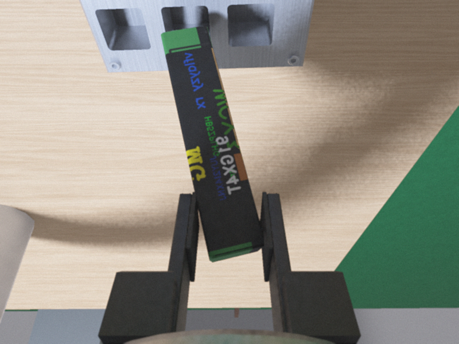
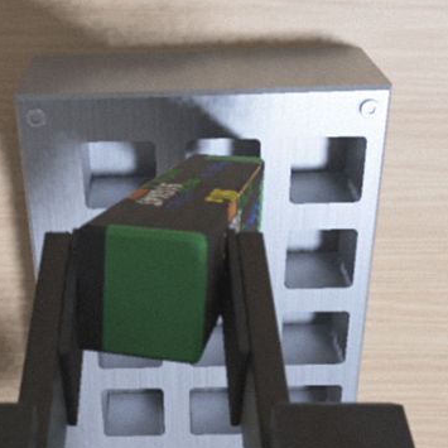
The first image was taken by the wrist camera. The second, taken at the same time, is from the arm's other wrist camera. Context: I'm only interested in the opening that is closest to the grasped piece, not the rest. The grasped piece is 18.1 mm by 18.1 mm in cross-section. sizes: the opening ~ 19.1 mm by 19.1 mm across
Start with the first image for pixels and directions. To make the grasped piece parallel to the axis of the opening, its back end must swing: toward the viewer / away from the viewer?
Toward
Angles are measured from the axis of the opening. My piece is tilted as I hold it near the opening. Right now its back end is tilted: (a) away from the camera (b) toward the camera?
a
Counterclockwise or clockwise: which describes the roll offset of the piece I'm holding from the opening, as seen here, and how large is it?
Clockwise, 2°.
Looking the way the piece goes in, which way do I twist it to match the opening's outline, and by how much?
Counterclockwise, 2°
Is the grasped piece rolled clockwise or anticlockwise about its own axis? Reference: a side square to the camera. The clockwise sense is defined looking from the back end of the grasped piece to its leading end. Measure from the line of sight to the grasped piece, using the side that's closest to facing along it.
Clockwise
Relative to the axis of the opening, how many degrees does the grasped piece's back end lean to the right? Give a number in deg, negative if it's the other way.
+16
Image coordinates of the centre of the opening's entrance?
(187, 28)
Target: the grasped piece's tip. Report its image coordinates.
(185, 43)
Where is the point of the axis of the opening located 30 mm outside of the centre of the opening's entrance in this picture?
(182, 74)
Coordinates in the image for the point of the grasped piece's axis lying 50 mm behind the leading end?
(212, 156)
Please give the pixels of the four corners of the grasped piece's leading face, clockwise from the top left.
(162, 32), (204, 25), (206, 53), (168, 59)
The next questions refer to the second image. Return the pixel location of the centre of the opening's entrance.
(223, 173)
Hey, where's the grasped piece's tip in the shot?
(226, 191)
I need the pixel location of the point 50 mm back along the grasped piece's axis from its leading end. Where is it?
(187, 237)
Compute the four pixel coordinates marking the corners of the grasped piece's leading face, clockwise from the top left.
(194, 156), (261, 160), (257, 227), (191, 221)
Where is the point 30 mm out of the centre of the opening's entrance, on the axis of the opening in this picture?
(233, 231)
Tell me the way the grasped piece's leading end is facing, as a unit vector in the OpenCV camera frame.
[0.23, -0.16, 0.96]
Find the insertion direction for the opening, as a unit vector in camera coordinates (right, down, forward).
[0.01, -0.44, 0.90]
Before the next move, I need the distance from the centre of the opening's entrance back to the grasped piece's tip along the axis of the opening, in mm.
10.6 mm
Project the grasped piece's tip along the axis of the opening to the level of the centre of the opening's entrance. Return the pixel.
(223, 173)
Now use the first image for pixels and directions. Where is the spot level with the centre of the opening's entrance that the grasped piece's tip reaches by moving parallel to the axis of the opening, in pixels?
(187, 28)
